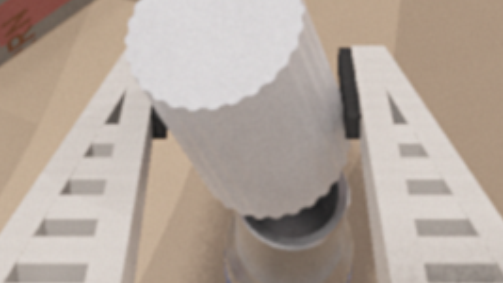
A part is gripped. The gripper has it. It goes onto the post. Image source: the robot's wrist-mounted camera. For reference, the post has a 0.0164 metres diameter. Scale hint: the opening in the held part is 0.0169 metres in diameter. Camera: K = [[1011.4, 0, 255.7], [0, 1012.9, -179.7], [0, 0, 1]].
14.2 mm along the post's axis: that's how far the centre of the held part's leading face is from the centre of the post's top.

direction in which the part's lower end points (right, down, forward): [0.25, 0.68, 0.69]
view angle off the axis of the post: 25 deg
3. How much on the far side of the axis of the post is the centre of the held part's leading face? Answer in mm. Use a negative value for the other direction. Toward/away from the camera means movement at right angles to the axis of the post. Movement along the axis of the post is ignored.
0.3
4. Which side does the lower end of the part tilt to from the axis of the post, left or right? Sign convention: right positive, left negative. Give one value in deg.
15
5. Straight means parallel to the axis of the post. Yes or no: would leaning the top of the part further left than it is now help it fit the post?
no
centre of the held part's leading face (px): [273, 139]
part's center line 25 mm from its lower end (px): [221, 40]
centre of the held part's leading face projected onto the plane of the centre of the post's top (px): [272, 187]
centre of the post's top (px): [292, 190]
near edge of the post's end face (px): [290, 248]
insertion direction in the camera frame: [0.00, 0.70, 0.71]
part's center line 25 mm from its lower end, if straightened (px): [276, 36]
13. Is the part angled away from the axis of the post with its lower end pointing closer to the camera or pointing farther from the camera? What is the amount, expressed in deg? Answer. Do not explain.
farther, 1 deg
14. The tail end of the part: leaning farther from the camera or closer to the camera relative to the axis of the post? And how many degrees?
closer, 1 deg
